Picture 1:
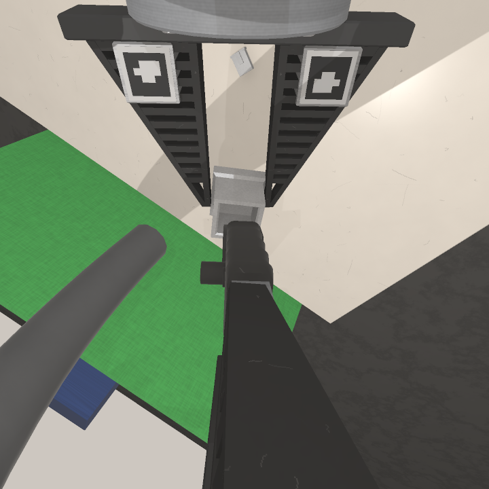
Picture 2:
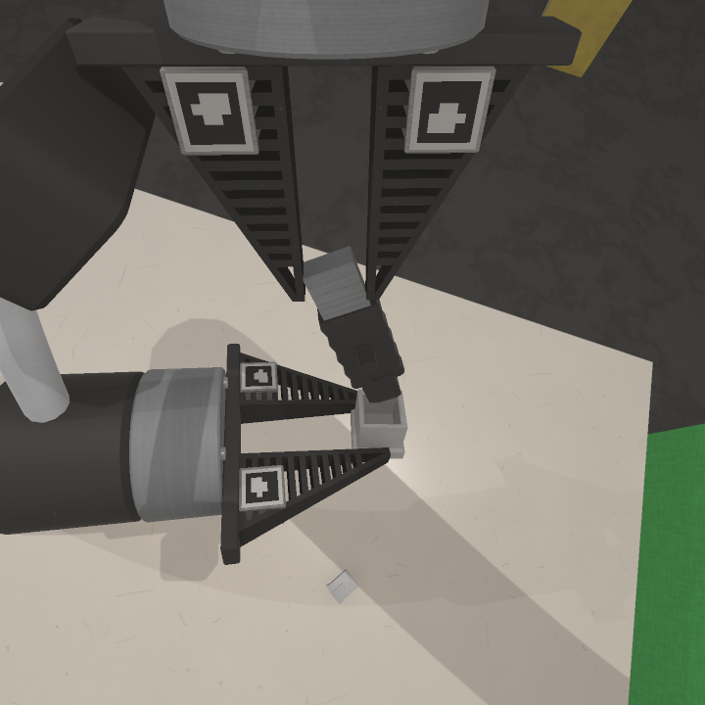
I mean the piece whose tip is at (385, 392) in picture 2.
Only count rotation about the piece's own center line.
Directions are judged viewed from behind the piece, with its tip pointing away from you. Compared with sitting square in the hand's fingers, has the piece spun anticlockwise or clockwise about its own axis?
anticlockwise
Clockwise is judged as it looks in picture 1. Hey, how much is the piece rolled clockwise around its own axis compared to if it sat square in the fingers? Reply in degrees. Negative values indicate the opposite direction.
-5
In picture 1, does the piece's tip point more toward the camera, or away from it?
away
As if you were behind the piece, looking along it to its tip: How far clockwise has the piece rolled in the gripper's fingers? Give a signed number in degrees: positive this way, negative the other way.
-5
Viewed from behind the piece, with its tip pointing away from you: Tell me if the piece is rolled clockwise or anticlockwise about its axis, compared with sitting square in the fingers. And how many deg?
5° anticlockwise
